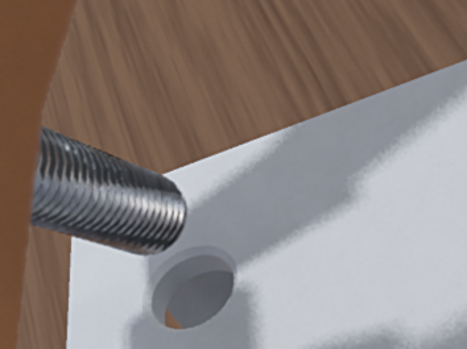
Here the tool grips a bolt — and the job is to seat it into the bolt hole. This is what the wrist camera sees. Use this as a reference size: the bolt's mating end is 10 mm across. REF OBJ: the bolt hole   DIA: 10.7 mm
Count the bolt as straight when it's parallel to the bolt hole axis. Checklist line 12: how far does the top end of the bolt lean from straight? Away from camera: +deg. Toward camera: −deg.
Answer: -25°

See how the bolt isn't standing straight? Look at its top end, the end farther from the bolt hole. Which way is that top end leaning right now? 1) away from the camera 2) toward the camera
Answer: 2

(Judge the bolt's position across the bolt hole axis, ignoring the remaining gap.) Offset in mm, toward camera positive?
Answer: -4.9 mm

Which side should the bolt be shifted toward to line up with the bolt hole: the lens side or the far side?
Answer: the lens side
